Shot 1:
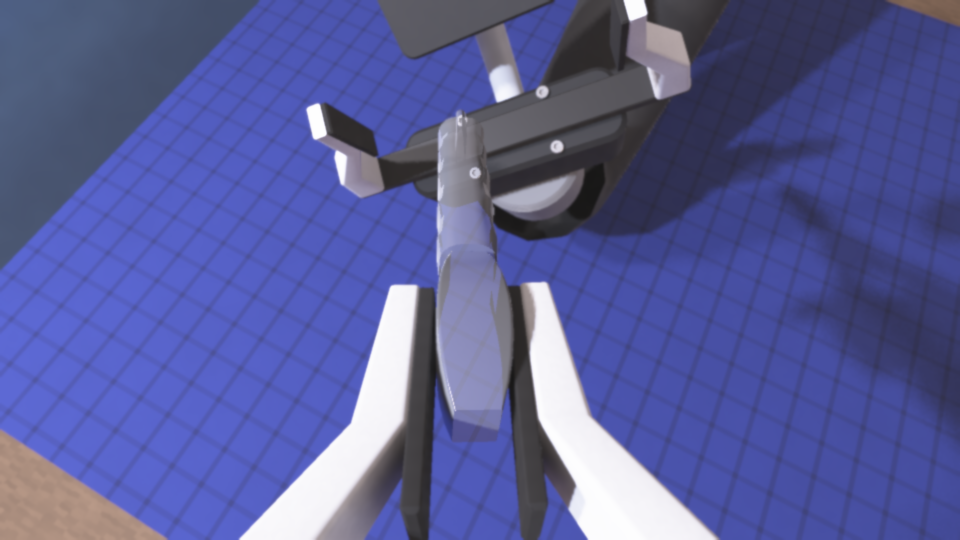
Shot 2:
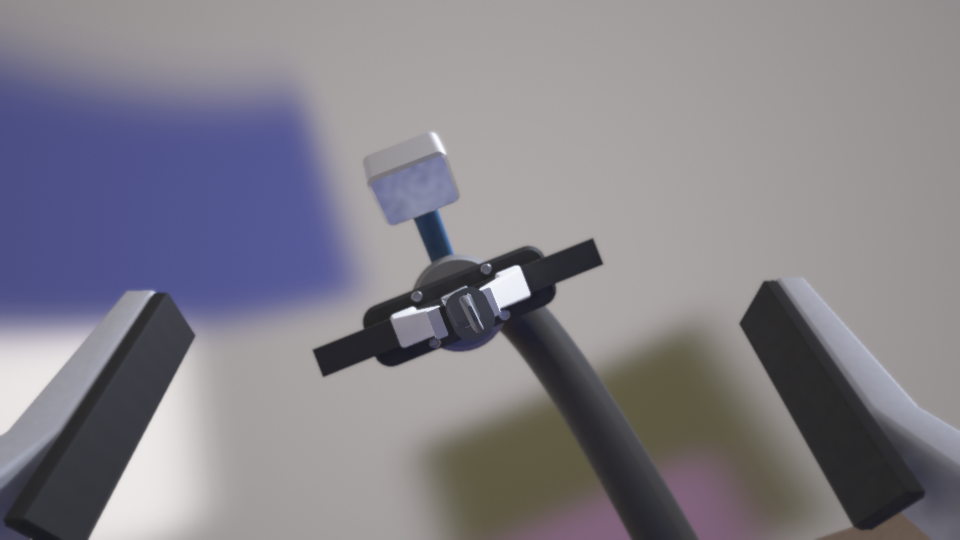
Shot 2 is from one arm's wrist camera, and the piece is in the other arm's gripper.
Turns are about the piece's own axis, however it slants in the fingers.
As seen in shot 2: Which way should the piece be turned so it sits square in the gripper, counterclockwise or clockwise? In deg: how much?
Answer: clockwise, 4 degrees
